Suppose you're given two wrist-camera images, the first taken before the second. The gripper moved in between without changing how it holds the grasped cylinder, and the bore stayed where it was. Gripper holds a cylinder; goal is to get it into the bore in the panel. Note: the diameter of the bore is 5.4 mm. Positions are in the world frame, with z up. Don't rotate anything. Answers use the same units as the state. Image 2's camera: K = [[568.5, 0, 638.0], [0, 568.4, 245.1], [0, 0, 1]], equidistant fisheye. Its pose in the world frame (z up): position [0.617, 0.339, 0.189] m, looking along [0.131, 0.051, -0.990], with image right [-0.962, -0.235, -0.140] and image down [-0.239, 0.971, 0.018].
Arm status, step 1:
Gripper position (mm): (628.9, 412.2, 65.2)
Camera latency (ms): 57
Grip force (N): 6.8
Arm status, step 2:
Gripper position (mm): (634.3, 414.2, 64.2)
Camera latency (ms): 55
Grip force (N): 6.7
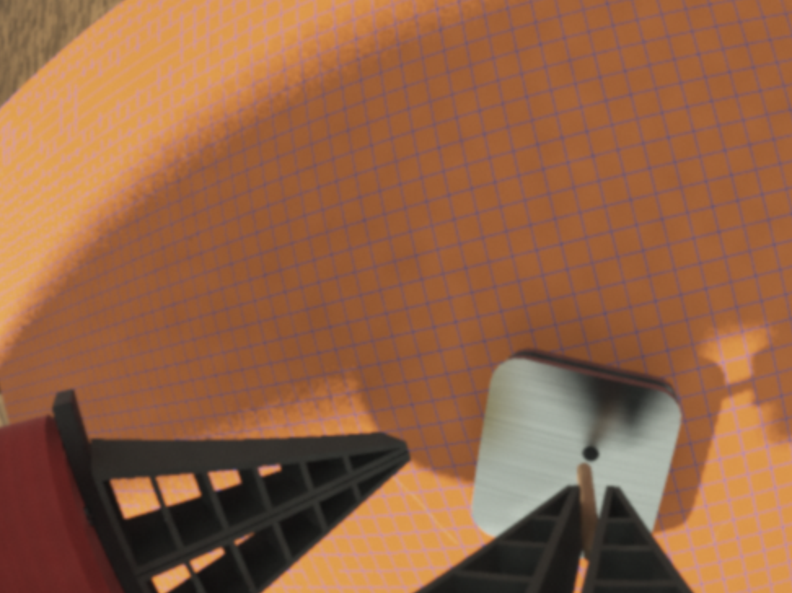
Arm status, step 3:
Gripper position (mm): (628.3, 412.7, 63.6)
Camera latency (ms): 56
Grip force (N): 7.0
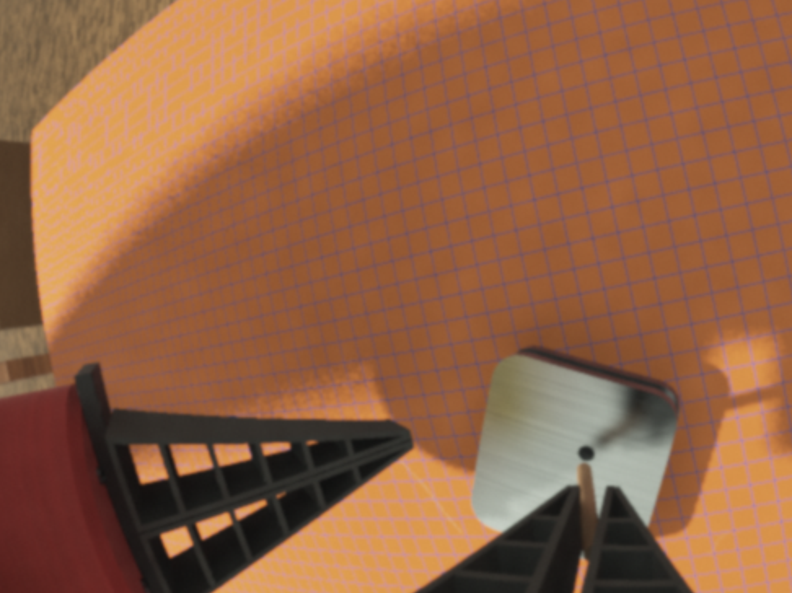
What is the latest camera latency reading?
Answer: 56 ms

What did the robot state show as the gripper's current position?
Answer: (628.3, 412.7, 63.6)

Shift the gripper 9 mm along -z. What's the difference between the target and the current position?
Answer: (0.0, 0.0, -9.0)
